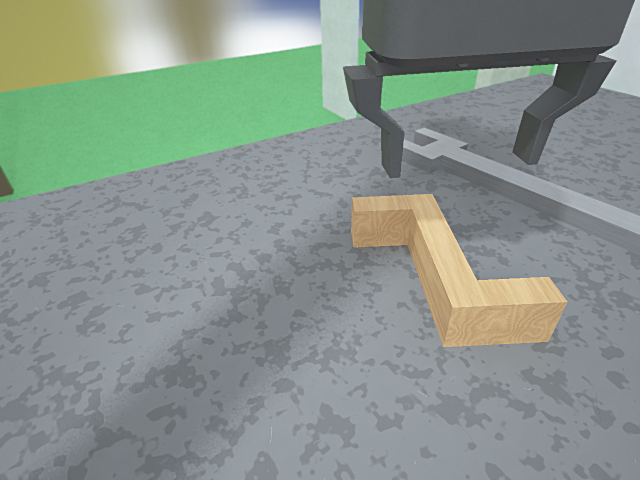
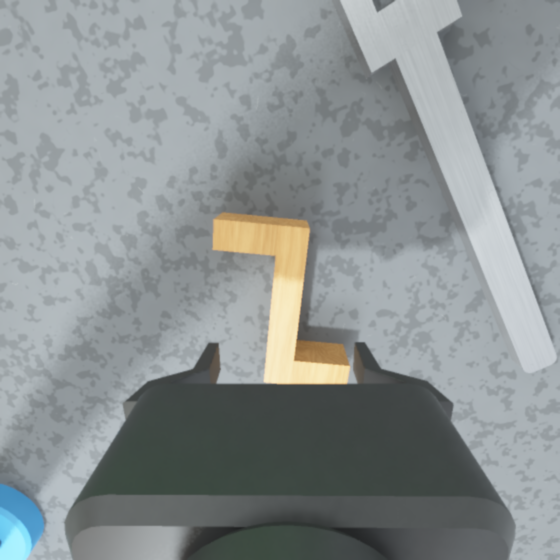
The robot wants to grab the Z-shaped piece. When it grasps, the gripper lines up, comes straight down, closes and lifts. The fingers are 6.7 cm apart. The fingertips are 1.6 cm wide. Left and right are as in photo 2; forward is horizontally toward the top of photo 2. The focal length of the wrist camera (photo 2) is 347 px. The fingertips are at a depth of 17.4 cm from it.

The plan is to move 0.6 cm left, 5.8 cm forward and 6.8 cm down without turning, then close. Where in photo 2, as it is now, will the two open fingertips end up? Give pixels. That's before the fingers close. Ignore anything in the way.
[225, 219] and [330, 218]

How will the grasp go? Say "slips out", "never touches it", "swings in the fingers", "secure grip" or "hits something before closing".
hits something before closing
